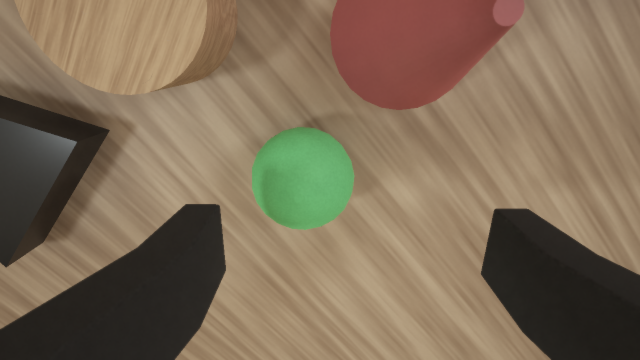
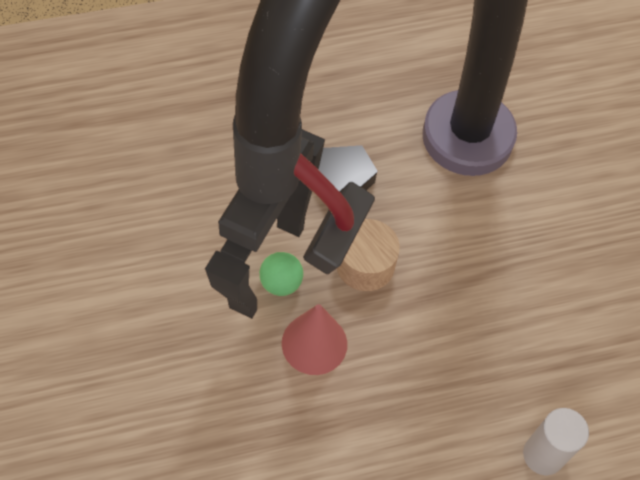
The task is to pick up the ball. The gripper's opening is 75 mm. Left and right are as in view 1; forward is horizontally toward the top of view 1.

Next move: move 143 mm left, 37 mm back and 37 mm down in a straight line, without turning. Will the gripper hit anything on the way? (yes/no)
no
